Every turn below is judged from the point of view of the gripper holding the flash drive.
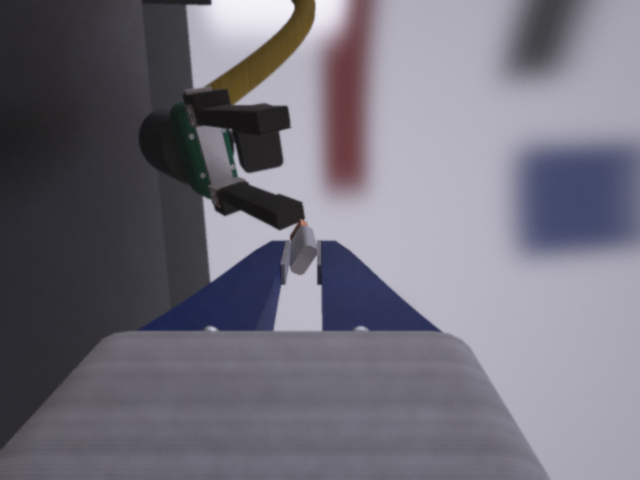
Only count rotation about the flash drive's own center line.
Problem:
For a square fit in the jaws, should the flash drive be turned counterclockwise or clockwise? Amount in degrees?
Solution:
32 degrees counterclockwise
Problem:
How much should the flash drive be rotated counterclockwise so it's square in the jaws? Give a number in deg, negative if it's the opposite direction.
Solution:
32
